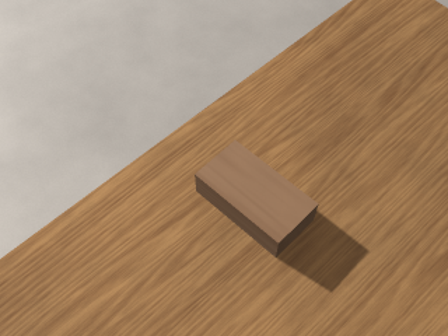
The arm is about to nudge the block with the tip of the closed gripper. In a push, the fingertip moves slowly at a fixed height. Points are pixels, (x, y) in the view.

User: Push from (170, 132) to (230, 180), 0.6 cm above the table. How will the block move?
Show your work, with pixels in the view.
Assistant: In the view, it goes mostly right.
The center of mass is at (255, 197).
The push's line passes through the center of mass.
Pushing right, through the center of mass, slides it with almost no turn.
Answer: It slides along with almost no turn.
